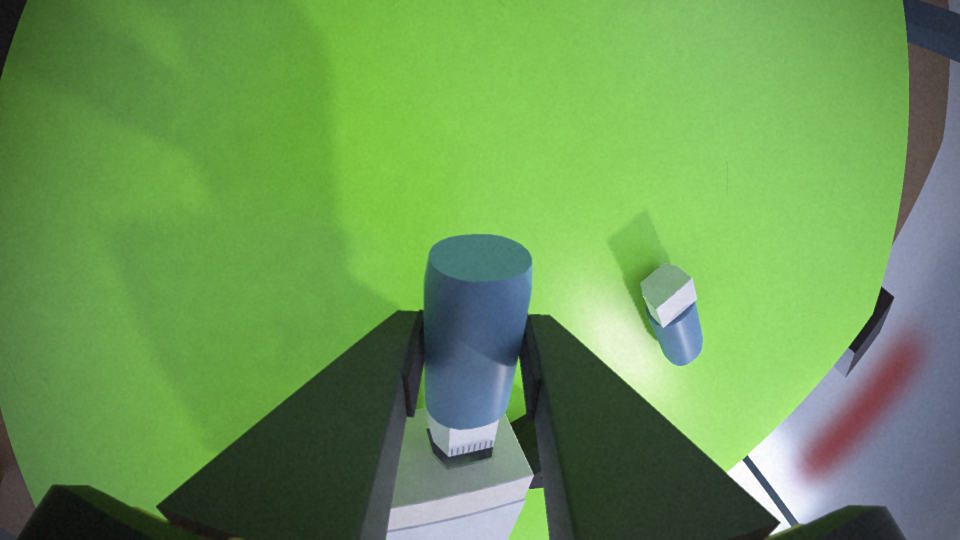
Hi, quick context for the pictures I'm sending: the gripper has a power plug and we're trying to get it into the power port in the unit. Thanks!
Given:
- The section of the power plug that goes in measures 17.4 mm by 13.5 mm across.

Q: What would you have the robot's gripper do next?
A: It's lined up and straight, so slide it straight in.
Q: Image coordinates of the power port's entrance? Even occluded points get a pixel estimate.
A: [462, 442]
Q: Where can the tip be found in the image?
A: [463, 431]
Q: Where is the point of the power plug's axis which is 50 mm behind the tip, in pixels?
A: [478, 280]
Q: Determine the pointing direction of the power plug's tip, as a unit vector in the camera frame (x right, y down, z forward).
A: [-0.08, 0.84, 0.54]
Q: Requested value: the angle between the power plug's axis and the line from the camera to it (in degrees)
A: 33°
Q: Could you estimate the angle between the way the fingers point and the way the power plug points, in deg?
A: 82°
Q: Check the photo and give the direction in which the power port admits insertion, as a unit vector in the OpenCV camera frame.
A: [-0.08, 0.83, 0.55]
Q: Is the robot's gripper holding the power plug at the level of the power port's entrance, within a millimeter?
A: no
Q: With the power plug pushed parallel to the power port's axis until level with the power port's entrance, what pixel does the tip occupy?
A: [462, 443]
